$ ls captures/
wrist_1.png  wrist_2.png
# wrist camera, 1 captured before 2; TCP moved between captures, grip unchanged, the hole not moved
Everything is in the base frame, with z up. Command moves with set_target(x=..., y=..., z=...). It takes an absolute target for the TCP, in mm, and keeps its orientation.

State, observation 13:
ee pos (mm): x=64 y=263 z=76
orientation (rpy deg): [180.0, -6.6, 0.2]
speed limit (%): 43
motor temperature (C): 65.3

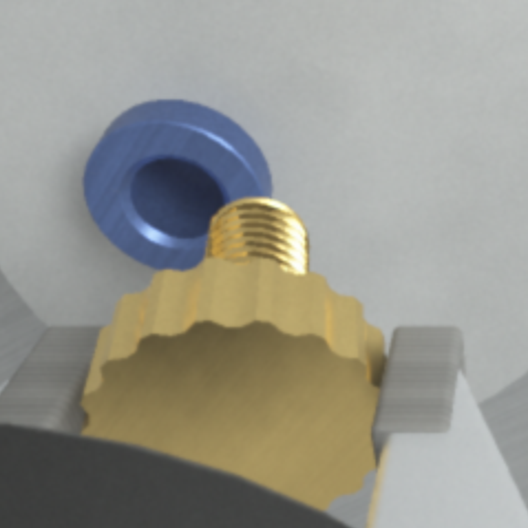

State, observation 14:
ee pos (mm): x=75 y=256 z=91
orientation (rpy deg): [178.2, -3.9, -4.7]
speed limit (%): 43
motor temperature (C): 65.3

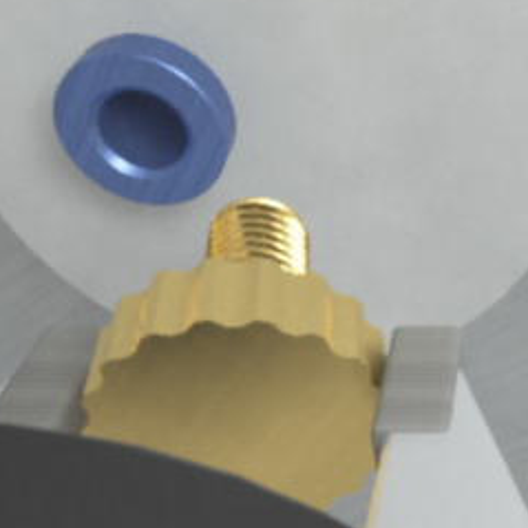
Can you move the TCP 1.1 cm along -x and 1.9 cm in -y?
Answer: set_target(x=64, y=237, z=91)
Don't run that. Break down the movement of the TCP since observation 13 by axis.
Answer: x=11 y=-7 z=15
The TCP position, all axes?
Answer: x=75 y=256 z=91
